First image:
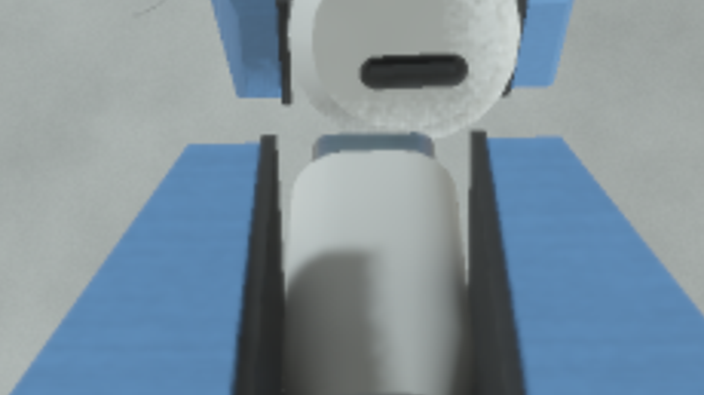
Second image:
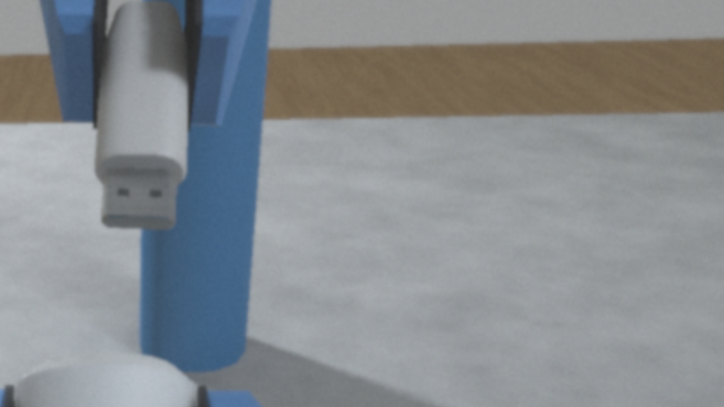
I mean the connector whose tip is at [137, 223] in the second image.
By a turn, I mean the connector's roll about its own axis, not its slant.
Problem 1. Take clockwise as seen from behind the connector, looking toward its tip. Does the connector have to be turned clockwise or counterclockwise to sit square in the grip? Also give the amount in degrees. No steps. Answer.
0.0°
